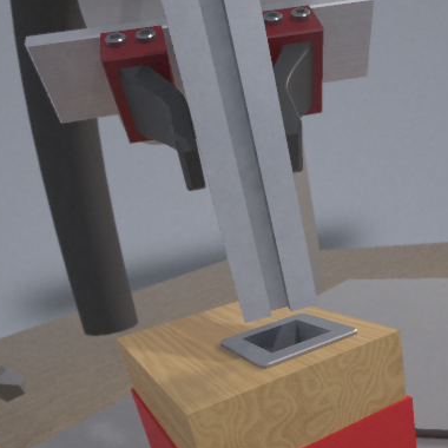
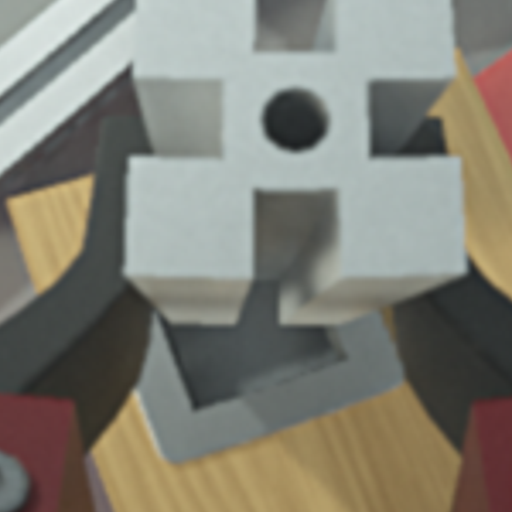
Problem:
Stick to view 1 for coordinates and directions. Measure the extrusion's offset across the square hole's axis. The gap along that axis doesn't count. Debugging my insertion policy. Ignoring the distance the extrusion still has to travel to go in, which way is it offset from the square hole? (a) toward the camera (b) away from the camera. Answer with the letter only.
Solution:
a

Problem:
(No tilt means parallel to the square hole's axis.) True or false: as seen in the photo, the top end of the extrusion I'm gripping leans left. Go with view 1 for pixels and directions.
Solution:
True

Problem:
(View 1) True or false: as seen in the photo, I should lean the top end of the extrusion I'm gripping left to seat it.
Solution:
False

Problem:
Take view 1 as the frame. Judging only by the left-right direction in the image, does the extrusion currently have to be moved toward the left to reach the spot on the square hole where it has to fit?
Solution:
No

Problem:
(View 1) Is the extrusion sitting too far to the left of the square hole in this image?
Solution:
Yes

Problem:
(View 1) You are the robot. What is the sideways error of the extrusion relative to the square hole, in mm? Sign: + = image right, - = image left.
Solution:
-1 mm
